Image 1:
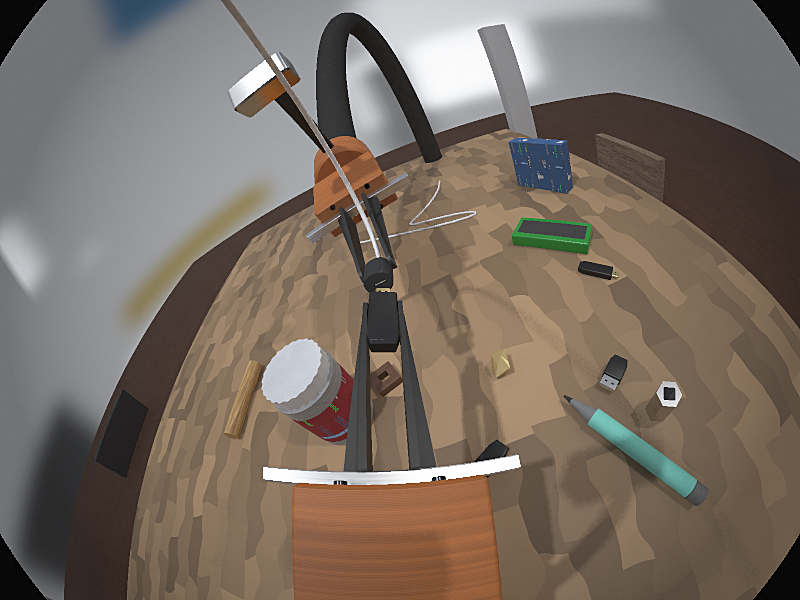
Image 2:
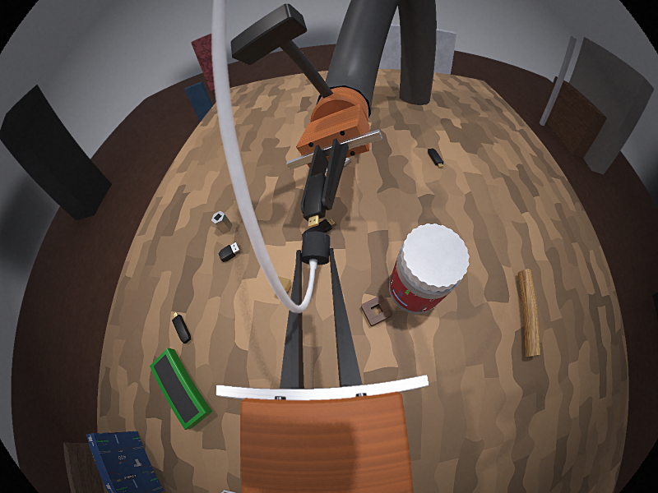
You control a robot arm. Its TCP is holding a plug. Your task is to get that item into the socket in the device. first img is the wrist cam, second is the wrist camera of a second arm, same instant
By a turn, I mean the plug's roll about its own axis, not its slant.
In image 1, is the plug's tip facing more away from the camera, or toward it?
away
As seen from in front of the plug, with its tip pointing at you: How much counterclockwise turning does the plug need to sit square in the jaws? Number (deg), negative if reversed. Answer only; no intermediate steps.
-4.1
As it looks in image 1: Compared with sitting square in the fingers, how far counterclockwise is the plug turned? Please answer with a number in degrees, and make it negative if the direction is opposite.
-4.1
